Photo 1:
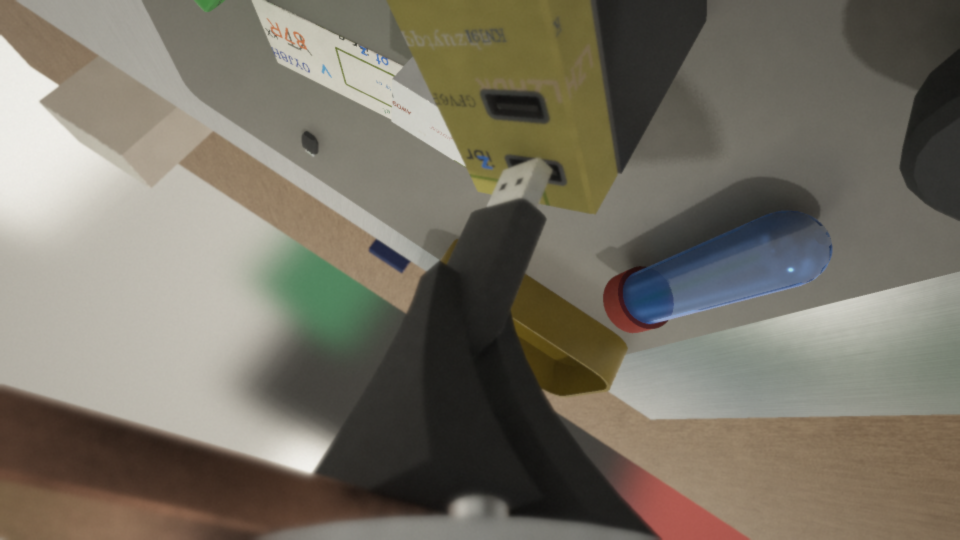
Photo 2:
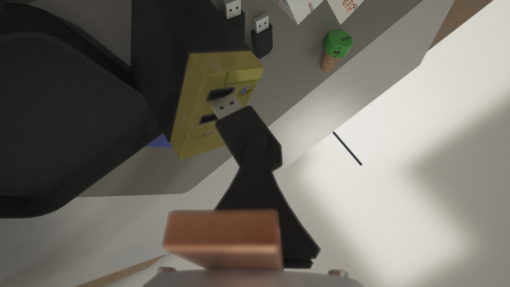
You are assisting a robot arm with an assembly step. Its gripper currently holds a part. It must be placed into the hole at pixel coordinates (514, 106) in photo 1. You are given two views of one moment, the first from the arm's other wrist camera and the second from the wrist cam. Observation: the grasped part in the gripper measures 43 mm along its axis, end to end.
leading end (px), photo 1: (527, 169)
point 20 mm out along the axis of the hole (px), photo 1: (461, 177)
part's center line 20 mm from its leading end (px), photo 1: (493, 246)
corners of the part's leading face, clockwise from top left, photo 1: (502, 169), (539, 156), (553, 169), (516, 181)
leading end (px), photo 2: (222, 100)
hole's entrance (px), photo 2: (212, 117)
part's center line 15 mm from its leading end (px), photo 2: (236, 122)
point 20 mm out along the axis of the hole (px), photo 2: (231, 147)
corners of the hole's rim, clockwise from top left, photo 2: (202, 116), (223, 112), (220, 118), (200, 123)
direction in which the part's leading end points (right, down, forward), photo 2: [-0.50, -0.72, 0.48]
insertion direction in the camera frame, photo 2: [-0.54, -0.77, 0.35]
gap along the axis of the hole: 2.4 mm
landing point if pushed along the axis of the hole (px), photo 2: (219, 97)
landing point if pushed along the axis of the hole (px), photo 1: (532, 162)

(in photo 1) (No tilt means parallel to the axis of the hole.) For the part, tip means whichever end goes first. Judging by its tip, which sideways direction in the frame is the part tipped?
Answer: Left

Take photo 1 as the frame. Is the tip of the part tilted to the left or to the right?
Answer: The tip is tilted to the left.

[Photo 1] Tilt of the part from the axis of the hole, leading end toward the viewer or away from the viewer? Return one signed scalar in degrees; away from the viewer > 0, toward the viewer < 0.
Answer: -1

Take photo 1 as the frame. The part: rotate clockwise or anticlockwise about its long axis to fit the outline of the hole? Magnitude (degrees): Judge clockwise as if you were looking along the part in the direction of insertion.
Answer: 26 degrees clockwise

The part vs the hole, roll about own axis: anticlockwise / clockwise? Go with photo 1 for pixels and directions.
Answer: anticlockwise

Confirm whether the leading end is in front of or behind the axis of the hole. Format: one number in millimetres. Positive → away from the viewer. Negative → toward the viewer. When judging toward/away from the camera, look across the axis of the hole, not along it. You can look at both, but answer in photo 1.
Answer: +11.1

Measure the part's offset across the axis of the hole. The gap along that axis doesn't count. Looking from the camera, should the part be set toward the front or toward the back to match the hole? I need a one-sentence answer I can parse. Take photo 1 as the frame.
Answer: It should be set toward the front.

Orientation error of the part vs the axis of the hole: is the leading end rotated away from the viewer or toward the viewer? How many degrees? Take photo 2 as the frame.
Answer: 9 degrees away

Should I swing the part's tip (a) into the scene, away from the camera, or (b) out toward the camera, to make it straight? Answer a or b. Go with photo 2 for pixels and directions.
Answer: b

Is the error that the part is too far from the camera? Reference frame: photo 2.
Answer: No

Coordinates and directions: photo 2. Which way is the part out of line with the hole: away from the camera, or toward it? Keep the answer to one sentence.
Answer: It is out of line toward the camera.

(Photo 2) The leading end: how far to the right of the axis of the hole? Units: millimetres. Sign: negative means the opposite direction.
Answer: +8.9

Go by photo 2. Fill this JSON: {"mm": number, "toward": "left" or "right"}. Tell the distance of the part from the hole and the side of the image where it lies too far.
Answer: {"mm": 8.9, "toward": "right"}
